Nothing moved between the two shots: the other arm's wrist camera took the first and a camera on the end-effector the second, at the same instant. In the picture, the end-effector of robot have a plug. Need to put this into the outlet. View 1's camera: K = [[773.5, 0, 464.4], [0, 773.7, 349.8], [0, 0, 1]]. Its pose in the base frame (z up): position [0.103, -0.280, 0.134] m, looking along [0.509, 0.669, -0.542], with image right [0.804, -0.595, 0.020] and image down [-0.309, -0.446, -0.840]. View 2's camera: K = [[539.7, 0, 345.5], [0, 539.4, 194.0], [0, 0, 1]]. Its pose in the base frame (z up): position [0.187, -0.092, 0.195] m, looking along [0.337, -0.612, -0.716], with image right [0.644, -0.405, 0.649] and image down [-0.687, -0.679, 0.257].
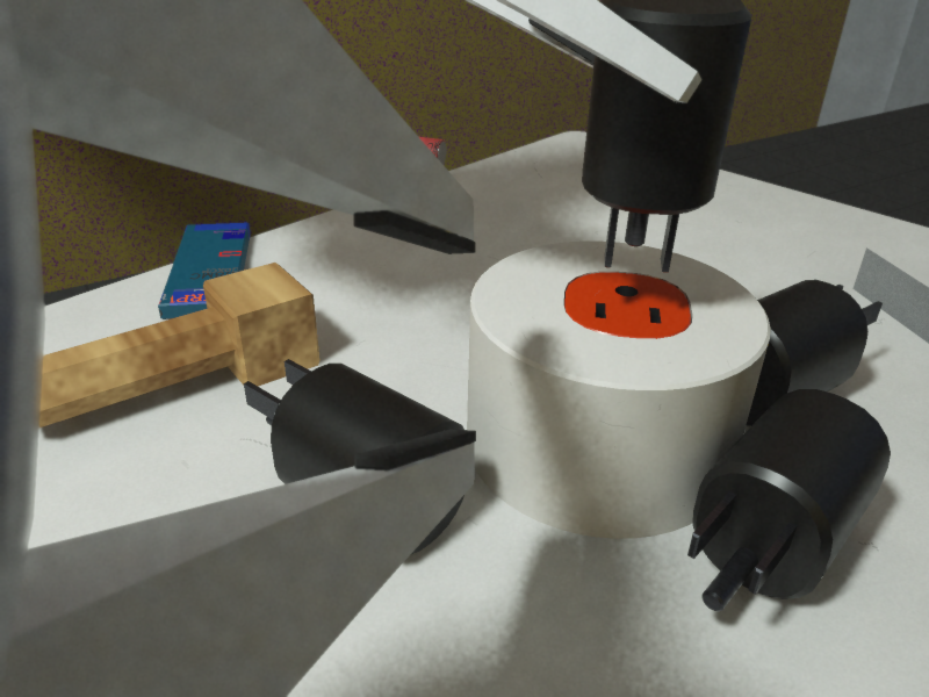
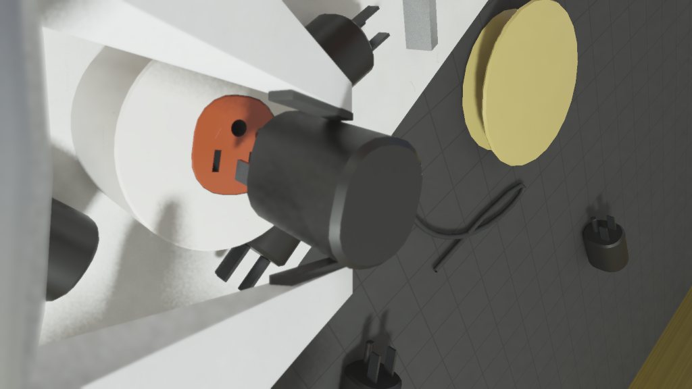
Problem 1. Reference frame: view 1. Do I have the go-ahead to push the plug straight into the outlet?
Yes. It's lined up and straight, so push it straight in.
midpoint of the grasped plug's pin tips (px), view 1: [635, 254]
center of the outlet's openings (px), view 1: [627, 302]
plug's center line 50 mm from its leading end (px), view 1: [671, 26]
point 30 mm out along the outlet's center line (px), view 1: [645, 183]
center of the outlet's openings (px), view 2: [236, 146]
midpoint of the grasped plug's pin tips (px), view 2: [258, 153]
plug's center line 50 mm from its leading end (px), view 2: [368, 200]
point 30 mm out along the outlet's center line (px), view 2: [290, 166]
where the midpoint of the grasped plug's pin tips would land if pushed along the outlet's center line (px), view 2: [236, 145]
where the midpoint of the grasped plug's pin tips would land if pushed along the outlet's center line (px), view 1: [627, 302]
